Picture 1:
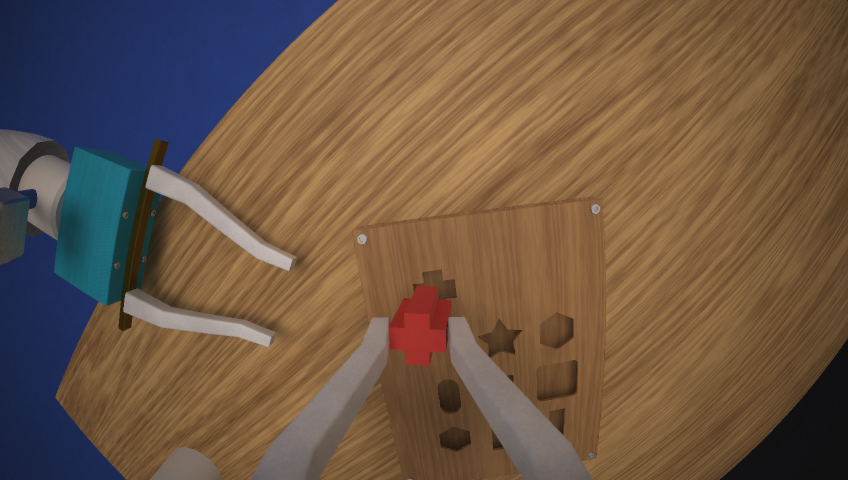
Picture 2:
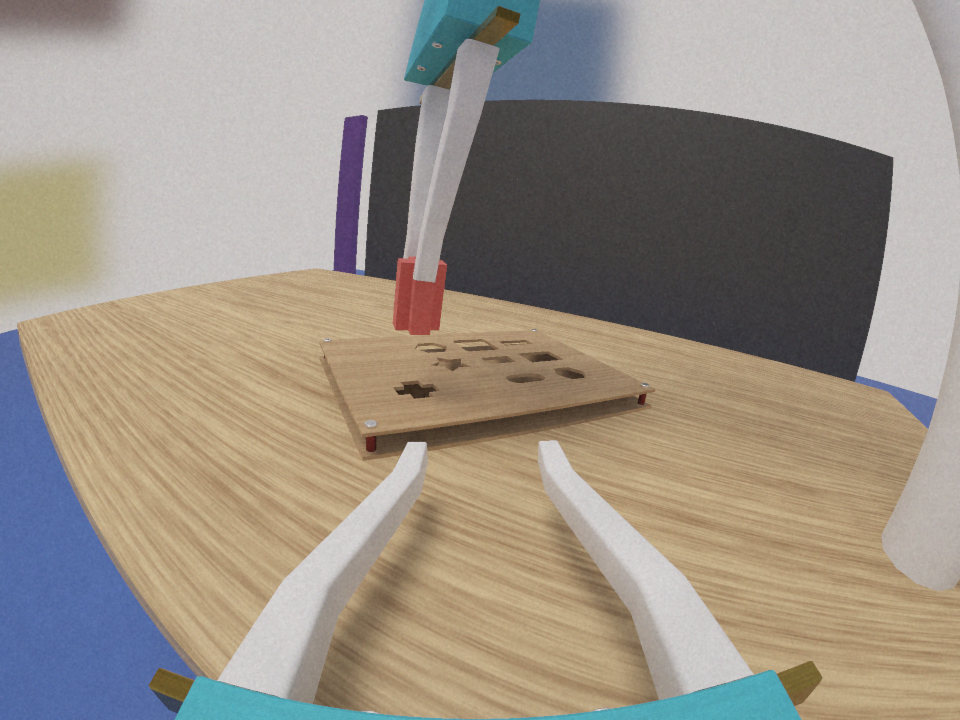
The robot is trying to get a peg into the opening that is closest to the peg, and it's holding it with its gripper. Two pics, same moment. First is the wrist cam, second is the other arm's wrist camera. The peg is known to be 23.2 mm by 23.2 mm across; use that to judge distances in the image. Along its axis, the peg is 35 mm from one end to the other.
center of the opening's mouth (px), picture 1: [434, 291]
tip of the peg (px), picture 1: [427, 308]
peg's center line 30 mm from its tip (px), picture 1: [418, 334]
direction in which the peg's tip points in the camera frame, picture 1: [0.13, -0.20, 0.97]
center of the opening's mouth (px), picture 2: [416, 389]
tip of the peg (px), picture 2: [415, 327]
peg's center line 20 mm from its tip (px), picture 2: [419, 290]
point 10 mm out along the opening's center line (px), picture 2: [417, 372]
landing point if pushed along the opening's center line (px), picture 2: [412, 391]
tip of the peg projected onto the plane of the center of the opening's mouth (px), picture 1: [429, 286]

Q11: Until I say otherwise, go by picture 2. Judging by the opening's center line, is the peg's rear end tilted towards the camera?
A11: yes

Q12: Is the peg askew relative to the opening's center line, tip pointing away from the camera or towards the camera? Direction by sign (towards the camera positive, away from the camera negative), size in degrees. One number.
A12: -5

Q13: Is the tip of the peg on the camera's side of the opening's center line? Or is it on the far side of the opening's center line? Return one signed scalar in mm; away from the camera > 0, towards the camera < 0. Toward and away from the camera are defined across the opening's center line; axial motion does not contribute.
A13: -4

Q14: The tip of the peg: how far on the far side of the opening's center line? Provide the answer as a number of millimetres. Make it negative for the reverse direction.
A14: -4

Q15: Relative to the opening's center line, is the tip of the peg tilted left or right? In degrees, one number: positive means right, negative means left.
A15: -2

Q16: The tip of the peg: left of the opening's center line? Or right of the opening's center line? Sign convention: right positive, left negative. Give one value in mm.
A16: -2

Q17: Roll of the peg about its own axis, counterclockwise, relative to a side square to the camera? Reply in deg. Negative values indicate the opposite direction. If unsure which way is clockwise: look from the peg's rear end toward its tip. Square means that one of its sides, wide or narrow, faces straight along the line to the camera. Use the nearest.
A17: 13

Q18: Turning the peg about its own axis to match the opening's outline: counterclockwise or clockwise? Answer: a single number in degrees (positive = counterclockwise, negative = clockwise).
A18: 8

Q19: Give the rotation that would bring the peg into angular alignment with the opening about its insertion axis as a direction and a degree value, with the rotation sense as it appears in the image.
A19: anticlockwise 8 deg

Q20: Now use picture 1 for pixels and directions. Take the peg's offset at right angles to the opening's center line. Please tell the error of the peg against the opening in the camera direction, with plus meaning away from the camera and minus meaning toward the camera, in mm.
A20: -3 mm

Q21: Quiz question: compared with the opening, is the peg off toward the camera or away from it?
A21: Toward it
